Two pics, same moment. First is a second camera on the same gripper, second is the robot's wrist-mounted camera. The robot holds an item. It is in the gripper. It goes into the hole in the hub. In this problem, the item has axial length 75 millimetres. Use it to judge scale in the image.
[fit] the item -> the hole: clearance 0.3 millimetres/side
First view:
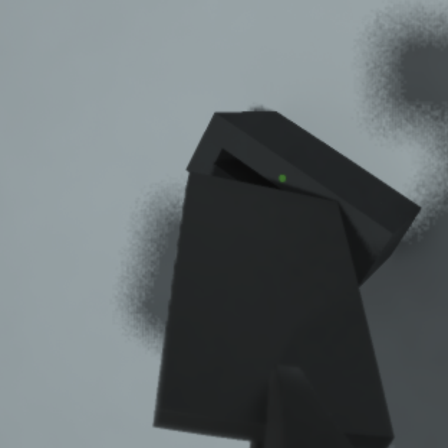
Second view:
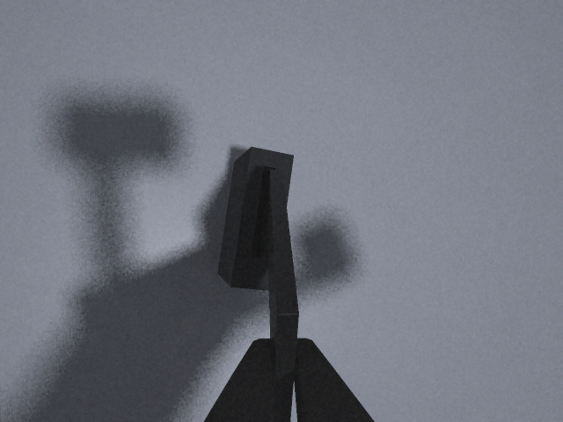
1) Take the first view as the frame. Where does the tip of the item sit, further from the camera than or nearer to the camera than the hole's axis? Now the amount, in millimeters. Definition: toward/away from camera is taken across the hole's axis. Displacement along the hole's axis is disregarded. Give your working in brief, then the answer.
The first view: tip at [262, 194], hole at [273, 194]
The second view: tip at [274, 213], hole at [263, 212]
Let g be the gap along the axis, d the offset away from the first view's camera, and s the offset downward in the first view
s ≈ -1.0 mm
In the first view it looks 2.6 mm out along the axis: 0.42 g + 0.91 d + 0.01 s = 2.6
In the second view it looks 4.4 mm out along the axis: 0.24 g - 0.58 d - 0.78 s = 4.4
Solving: g = 10.4 mm, d = -1.9 mm
Answer: nearer, 1.9 mm

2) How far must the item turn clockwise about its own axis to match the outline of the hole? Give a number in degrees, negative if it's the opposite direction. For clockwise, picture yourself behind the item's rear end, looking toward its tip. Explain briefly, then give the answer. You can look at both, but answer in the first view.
Across its tip, its midline runs from [187, 178] to [334, 209]
Matched to the hole, that would run from [192, 165] to [328, 221]
So it's rolled about 12° anticlockwise
Answer: +12

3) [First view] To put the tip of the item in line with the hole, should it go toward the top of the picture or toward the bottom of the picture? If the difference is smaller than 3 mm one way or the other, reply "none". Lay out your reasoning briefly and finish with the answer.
Tip at [262, 194], hole at [273, 194]
Gap along the axis ≈ 10.5 mm
Pushed straight in, it lands at [278, 189]
Its miss has a component of 3.9 px toward the top of the picture
Scale that way ≈ 3.71 px/mm
Offset = 3.9 / 3.71 = 1.1 mm
Answer: none

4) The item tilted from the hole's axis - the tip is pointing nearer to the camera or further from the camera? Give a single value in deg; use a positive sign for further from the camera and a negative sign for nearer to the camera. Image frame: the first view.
+17
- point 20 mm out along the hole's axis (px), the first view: [240, 205]
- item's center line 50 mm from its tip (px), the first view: [270, 330]
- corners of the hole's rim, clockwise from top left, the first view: [222, 147], [337, 228], [327, 244], [214, 163]
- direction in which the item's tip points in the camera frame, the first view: [-0.05, -0.50, 0.86]
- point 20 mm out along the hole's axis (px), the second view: [276, 211]
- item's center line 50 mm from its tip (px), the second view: [279, 300]
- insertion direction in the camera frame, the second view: [-0.28, 0.02, 0.96]
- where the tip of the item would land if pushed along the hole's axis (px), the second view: [268, 214]

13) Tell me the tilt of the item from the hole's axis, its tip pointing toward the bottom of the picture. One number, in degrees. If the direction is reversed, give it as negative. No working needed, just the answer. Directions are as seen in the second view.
-32

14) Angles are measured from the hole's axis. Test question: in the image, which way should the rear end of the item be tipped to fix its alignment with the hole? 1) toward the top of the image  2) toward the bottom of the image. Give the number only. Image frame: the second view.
1
